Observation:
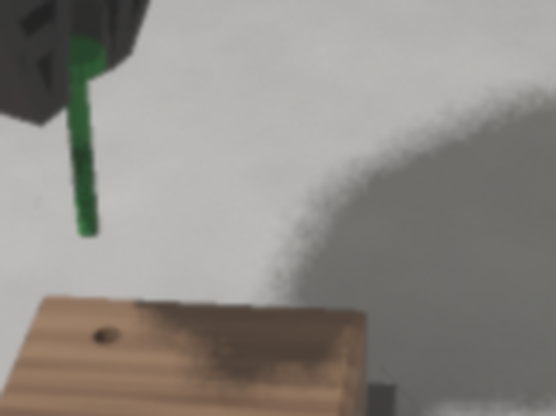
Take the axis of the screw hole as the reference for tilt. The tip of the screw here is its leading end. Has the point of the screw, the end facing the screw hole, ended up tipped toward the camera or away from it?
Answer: Away from it

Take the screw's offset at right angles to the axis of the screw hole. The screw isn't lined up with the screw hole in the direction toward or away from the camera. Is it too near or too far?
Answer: Too far

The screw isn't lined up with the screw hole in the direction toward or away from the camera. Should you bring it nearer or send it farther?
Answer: Nearer

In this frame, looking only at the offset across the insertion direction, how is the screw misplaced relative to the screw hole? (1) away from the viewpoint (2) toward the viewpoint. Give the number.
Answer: 1

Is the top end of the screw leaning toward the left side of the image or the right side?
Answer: Right side

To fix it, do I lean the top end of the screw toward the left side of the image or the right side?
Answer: Left side
